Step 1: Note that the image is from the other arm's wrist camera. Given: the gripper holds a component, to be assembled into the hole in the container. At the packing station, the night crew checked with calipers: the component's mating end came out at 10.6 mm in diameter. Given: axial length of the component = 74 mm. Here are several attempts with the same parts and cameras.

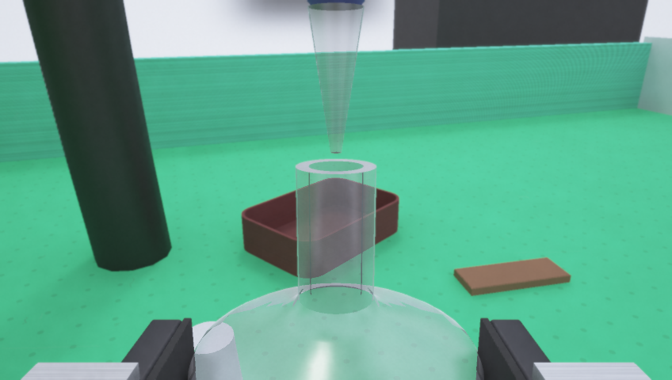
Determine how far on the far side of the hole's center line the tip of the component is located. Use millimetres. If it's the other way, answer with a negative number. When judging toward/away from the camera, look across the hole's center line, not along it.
0.0
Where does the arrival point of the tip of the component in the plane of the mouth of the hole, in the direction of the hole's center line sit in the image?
(336, 165)

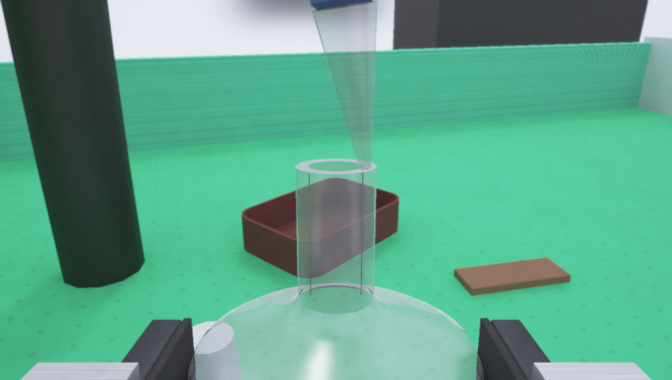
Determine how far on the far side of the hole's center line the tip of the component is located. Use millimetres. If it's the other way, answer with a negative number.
-10.0
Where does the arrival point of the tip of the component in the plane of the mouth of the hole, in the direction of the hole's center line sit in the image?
(365, 176)
